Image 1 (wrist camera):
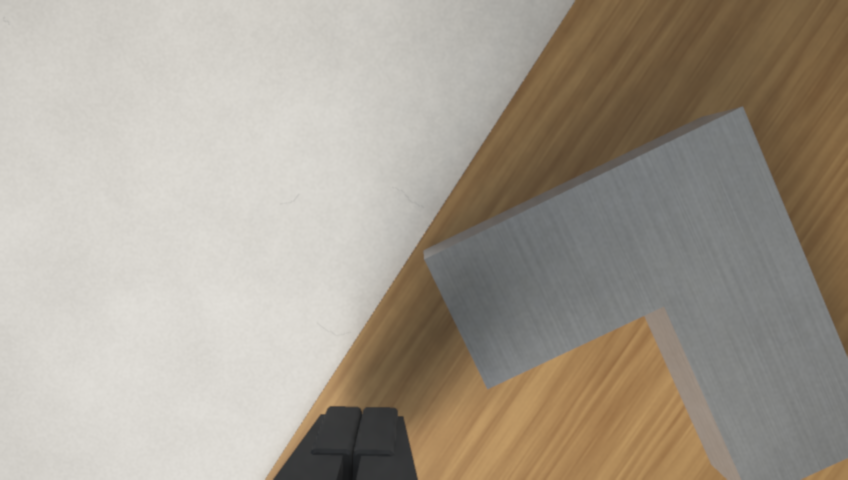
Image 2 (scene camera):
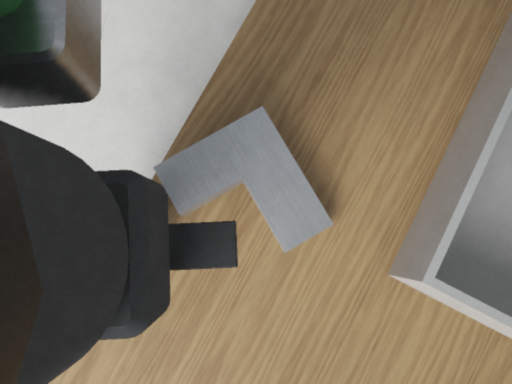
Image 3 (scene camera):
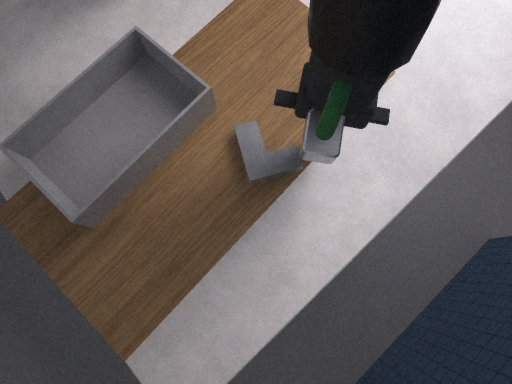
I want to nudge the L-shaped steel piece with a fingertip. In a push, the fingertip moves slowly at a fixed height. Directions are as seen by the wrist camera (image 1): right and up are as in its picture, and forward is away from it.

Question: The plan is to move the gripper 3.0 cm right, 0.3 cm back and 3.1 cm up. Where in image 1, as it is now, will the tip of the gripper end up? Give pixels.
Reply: [507, 290]

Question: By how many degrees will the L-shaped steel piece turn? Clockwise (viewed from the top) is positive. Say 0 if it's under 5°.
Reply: 16

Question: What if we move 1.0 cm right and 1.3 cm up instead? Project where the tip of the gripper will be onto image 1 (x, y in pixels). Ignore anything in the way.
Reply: [409, 376]

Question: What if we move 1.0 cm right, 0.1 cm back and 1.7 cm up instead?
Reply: [408, 357]
